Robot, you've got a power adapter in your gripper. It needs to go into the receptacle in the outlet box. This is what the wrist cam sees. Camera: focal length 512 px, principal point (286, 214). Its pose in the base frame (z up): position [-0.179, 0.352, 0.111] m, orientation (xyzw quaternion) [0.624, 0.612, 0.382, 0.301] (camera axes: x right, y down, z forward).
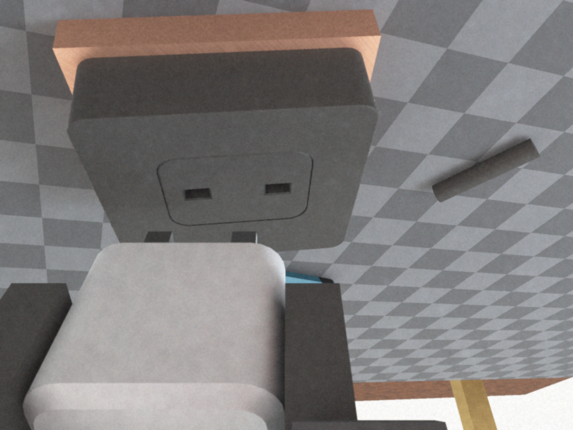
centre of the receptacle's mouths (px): (237, 191)
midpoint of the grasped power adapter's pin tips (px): (203, 236)
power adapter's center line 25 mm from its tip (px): (188, 301)
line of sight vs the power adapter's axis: 36°
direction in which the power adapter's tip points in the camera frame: [0.00, -0.54, 0.84]
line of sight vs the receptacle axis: 55°
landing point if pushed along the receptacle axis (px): (202, 198)
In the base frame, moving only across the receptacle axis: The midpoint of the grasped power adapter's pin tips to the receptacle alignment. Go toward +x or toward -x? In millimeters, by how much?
-x, 2.0 mm
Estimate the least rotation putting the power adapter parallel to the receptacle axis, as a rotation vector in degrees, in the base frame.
[-7, 25, 0]
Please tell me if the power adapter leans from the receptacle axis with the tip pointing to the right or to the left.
right
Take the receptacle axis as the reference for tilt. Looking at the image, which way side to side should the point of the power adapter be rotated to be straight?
Left
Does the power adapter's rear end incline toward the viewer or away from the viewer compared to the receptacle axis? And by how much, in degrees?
toward, 25°
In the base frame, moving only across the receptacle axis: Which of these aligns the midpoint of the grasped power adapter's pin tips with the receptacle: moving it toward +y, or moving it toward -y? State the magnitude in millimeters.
+y, 9.9 mm
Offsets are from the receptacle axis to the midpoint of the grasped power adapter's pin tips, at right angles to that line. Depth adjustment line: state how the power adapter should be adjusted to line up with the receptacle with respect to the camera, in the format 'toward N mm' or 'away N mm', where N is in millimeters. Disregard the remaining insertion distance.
toward 2.4 mm
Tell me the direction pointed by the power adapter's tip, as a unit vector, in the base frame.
[0.42, 0.12, -0.90]
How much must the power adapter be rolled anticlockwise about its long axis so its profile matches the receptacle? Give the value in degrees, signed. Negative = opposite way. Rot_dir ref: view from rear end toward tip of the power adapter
-1
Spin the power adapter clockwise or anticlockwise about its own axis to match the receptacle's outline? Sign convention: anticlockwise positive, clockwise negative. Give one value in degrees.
-1
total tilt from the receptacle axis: 26°
